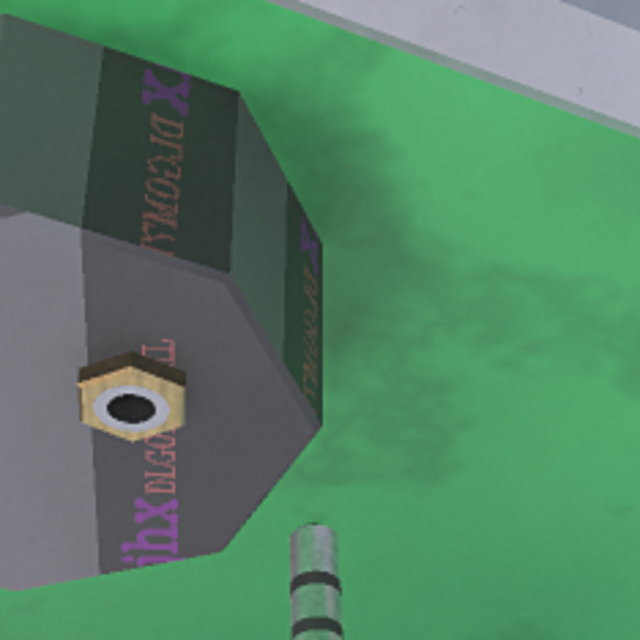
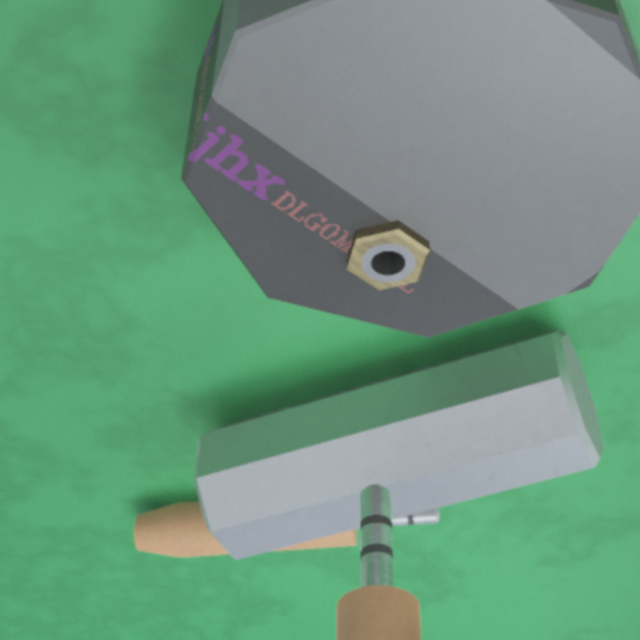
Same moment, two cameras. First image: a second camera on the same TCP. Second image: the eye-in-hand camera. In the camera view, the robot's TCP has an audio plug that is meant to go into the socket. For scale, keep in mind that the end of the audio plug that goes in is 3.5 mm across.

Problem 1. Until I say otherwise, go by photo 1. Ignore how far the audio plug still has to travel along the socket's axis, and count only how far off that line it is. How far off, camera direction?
11.3 mm too close to the camera.
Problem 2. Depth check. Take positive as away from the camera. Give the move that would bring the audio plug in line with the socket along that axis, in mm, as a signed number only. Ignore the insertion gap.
+11.3
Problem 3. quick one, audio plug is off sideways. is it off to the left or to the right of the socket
to the right
